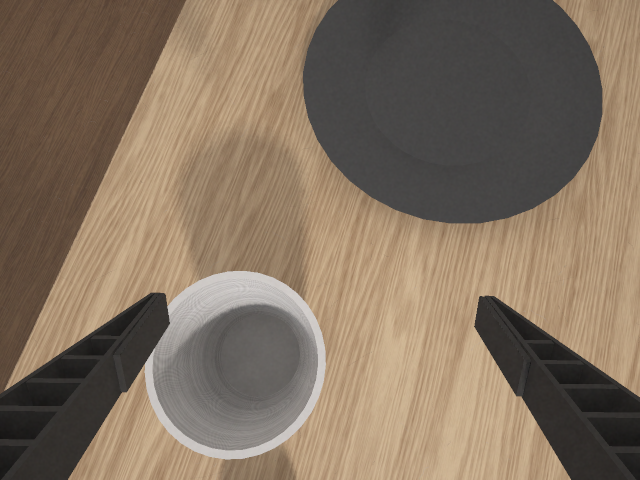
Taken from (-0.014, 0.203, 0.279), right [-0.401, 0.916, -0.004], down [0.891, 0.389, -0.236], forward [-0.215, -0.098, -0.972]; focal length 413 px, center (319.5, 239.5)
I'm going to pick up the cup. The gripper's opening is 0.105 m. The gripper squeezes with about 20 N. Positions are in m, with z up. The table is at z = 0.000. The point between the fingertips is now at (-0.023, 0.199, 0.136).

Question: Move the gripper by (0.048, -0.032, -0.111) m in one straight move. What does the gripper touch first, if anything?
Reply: The cup
